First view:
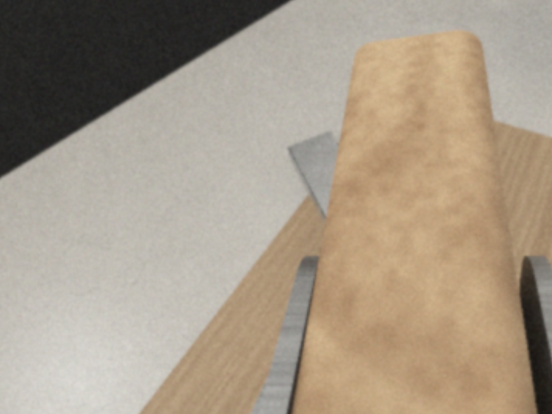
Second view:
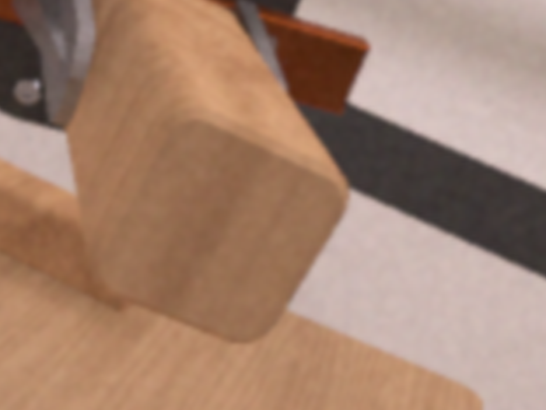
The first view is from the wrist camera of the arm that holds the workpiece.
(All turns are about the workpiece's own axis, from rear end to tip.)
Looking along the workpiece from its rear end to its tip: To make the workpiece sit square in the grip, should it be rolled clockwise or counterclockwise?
Clockwise
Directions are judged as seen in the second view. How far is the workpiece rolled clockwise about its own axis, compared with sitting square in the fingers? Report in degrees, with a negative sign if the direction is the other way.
10
